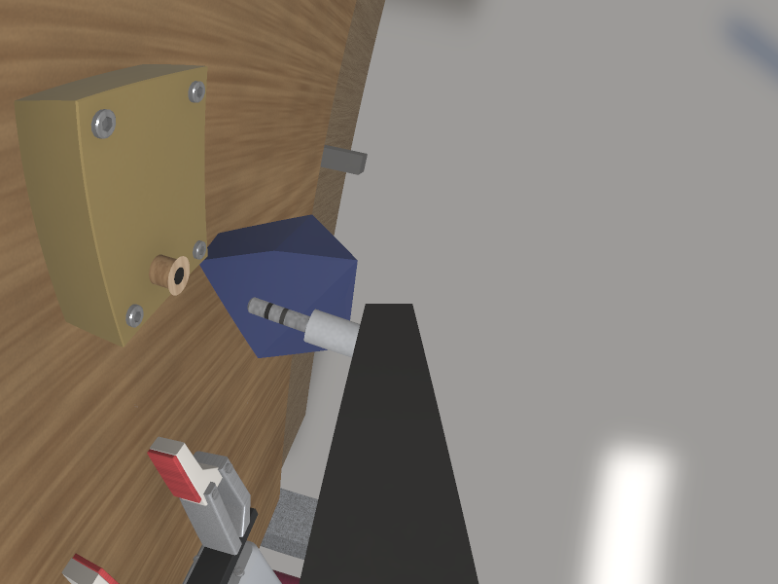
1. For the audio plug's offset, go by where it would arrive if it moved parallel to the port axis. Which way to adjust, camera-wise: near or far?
Far.
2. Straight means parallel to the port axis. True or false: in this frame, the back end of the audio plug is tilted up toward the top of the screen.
False
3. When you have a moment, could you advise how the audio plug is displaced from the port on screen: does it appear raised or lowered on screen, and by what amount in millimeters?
Lowered, 1.6 mm
